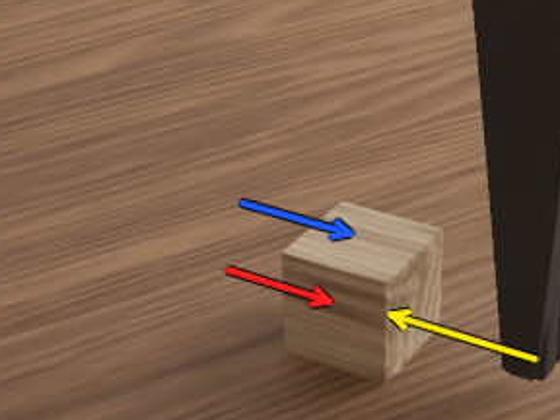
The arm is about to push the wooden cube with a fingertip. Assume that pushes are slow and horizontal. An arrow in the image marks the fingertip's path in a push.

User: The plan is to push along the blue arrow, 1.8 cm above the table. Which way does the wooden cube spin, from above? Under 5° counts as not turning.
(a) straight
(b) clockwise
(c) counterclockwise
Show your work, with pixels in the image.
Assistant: The push goes from [242, 203] to [349, 233].
In the image, it goes mostly right.
The center of mass is at [363, 290]. Projected to the push's height, it's at [363, 264].
The push's line passes above the center of mass.
Pushing right, above the center of mass, turns it clockwise.
Answer: b
